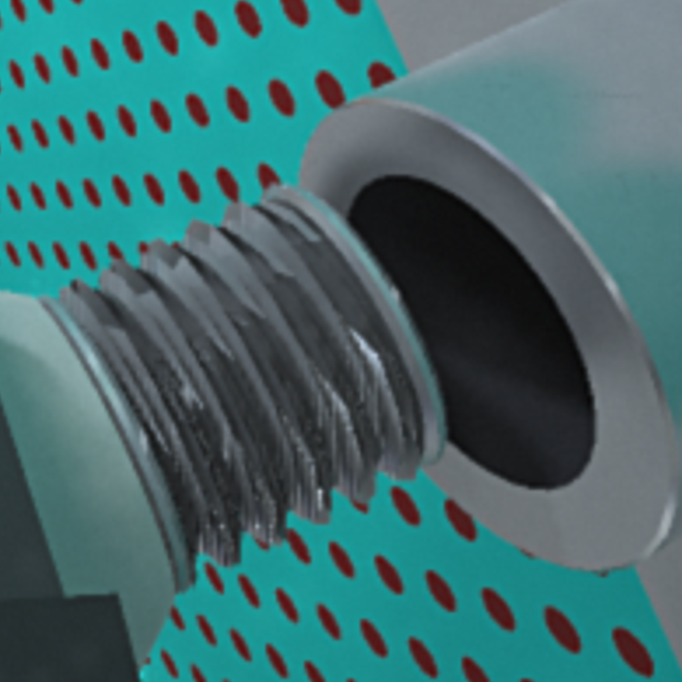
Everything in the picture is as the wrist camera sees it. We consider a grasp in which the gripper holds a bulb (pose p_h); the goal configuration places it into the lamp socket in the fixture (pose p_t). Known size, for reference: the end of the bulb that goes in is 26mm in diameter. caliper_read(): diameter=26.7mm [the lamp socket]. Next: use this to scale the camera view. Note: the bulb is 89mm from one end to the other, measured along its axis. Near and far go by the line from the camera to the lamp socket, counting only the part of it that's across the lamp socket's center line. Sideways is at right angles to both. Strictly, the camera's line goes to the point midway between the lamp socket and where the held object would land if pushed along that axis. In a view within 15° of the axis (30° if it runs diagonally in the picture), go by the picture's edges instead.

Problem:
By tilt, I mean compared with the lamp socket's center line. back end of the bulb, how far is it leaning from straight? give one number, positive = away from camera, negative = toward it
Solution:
+12°
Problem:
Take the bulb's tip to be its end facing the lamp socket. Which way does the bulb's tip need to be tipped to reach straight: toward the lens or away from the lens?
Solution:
Away from the lens, by 12°.
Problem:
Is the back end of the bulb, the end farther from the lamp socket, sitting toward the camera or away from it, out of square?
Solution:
Away from it
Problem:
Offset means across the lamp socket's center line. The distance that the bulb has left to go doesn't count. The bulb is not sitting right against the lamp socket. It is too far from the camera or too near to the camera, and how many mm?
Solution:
Too far from the camera, by 6.9 mm.
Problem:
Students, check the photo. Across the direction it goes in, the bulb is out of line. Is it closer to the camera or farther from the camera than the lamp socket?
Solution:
Farther
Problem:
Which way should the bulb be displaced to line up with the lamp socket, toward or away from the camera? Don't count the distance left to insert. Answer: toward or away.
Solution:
toward
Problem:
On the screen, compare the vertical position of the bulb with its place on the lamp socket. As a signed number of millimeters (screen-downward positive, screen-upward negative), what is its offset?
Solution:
-4.4 mm
